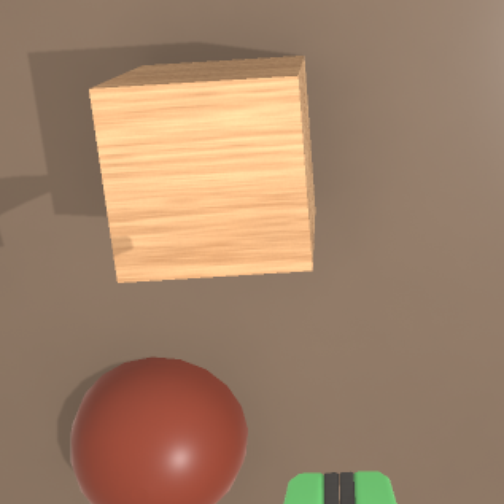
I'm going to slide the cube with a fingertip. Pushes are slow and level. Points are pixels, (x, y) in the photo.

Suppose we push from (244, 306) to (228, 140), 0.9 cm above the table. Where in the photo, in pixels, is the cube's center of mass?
(219, 158)

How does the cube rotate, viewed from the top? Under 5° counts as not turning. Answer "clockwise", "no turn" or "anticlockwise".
no turn
